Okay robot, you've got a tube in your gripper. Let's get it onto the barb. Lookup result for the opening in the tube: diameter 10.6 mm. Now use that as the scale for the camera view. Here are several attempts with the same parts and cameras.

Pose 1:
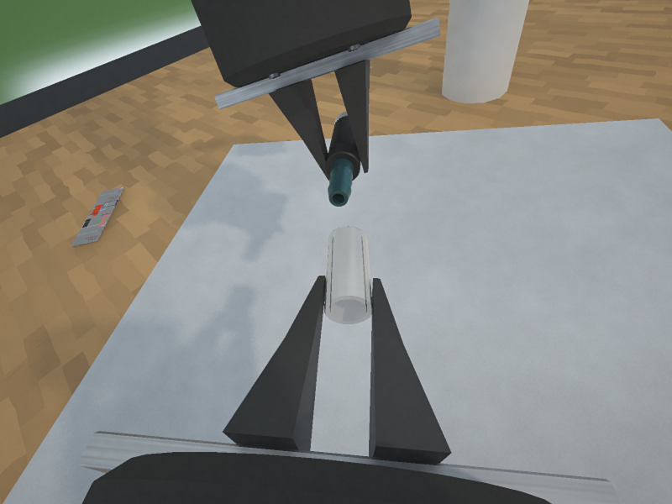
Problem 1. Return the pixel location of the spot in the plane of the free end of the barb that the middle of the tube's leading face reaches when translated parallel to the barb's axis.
(351, 198)
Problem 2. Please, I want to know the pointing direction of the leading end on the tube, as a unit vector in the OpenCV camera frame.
[0.02, -0.69, 0.72]
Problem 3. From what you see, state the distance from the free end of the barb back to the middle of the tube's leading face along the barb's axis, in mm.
25.6

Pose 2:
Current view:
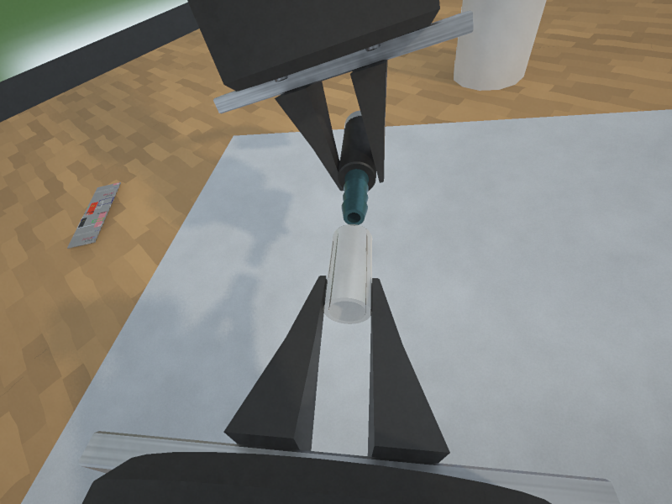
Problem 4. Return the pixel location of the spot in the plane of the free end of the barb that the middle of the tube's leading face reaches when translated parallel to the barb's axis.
(353, 217)
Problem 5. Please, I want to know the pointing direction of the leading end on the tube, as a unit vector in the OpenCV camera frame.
[0.09, -0.73, 0.67]
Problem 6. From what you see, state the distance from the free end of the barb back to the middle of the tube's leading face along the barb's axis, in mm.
10.8

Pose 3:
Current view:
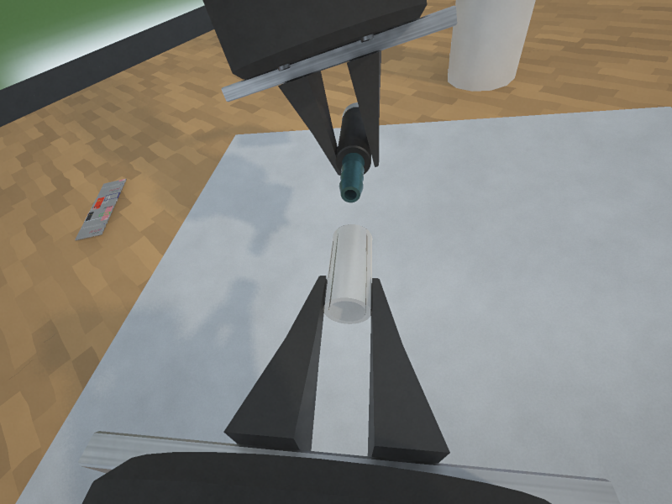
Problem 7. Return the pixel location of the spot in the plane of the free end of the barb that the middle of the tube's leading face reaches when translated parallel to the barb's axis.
(355, 195)
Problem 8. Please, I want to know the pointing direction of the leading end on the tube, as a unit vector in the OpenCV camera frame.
[0.09, -0.73, 0.67]
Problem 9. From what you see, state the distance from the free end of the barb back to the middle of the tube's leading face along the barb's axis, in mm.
25.3

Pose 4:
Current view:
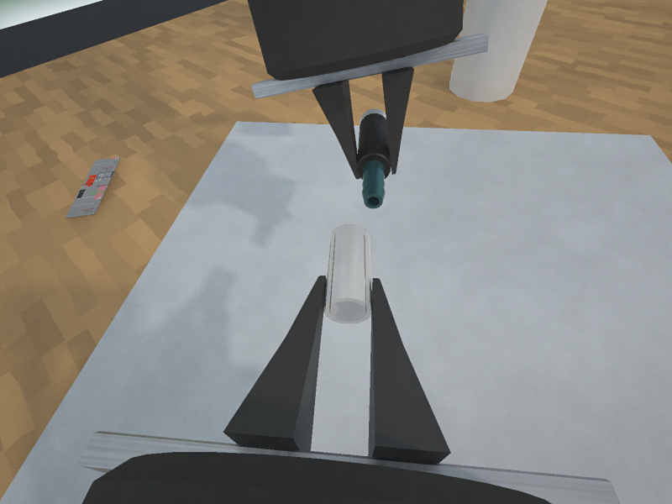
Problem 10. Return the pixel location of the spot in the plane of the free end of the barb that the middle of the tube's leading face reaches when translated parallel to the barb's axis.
(353, 187)
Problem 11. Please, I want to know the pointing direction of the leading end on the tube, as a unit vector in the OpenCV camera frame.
[0.05, -0.74, 0.68]
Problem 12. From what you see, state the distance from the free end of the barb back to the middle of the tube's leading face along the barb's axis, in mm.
29.5

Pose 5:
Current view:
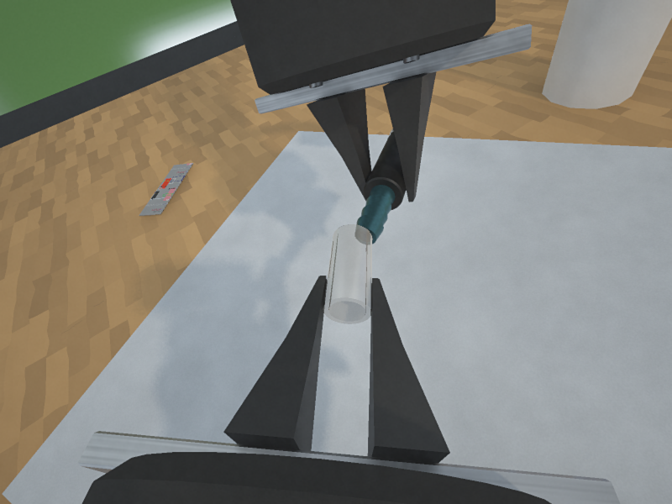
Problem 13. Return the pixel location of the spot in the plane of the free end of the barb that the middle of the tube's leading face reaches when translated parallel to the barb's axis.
(354, 232)
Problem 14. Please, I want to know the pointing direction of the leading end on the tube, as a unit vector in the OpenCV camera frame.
[0.09, -0.73, 0.67]
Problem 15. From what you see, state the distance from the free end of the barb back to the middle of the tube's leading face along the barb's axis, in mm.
2.9

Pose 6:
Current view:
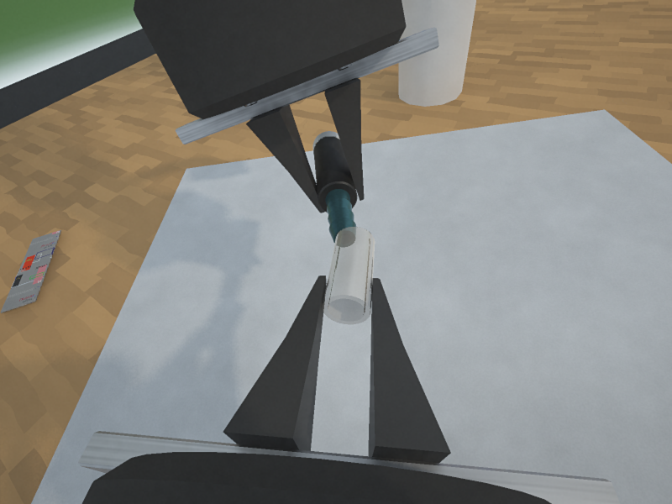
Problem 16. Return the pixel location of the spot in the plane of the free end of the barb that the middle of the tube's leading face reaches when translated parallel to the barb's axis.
(354, 238)
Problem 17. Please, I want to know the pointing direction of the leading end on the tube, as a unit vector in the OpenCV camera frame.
[0.13, -0.68, 0.72]
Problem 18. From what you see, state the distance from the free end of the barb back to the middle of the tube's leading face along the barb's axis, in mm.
1.8

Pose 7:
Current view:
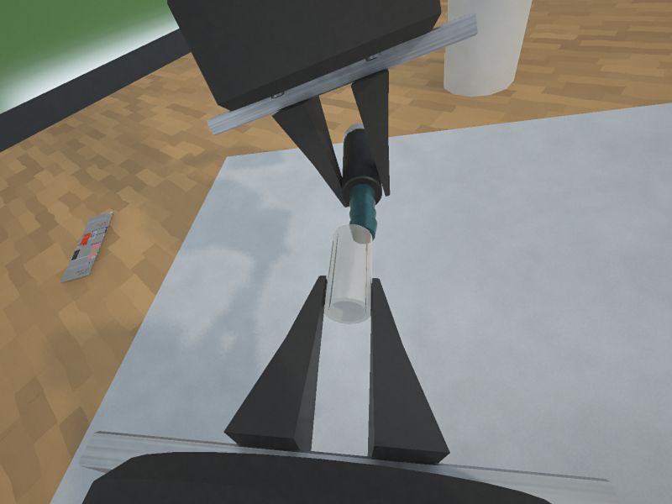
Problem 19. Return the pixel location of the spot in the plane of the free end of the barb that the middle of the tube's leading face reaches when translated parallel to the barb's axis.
(352, 237)
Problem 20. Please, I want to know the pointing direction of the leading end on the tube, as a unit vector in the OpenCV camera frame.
[0.09, -0.73, 0.67]
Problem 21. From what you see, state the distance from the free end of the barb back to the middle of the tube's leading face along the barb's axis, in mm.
0.6

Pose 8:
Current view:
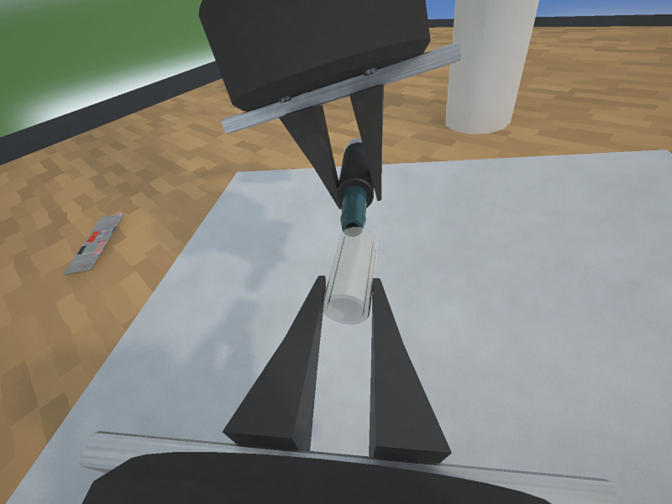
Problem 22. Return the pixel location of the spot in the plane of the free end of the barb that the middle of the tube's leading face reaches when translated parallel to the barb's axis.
(359, 226)
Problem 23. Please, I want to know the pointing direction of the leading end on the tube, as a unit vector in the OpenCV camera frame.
[0.17, -0.67, 0.72]
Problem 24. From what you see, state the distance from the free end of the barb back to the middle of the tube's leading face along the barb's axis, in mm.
9.7
